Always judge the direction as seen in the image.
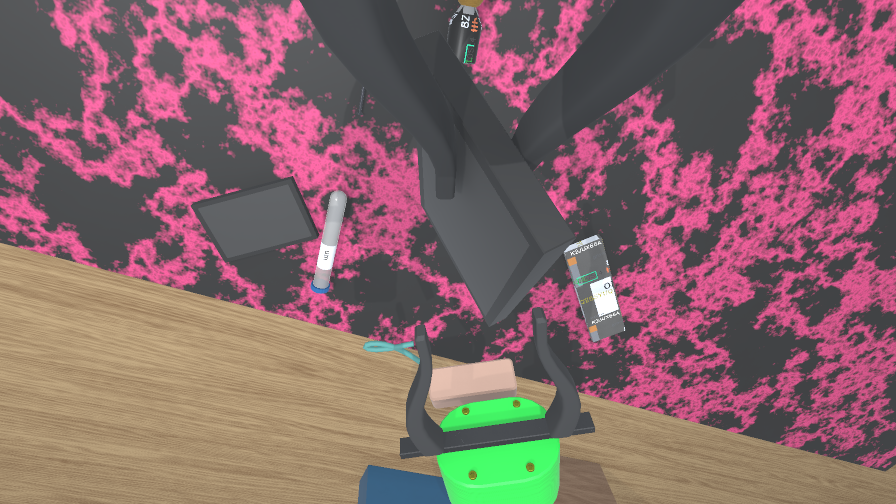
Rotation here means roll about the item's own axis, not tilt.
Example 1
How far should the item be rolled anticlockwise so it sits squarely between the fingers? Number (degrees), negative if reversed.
-27.6
